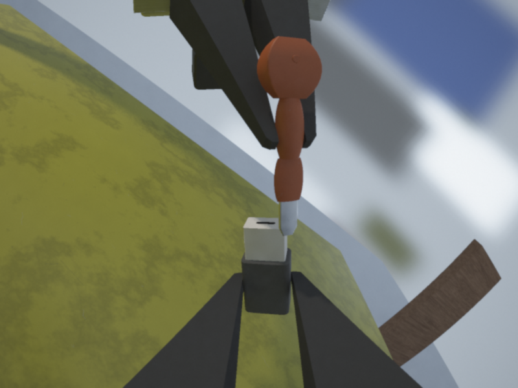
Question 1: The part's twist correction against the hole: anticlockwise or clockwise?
The twist correction is clockwise.
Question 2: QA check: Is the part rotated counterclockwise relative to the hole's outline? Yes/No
Yes
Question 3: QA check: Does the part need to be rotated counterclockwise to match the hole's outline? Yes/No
No
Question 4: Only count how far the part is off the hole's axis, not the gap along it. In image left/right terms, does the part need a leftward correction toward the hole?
Yes
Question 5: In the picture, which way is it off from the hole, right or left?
right
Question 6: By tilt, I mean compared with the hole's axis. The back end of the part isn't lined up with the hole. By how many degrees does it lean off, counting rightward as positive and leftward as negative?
+2°
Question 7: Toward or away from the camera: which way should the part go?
Away from the camera
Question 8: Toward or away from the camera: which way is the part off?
Toward the camera
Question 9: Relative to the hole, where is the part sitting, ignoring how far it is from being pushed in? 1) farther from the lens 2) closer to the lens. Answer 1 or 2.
2
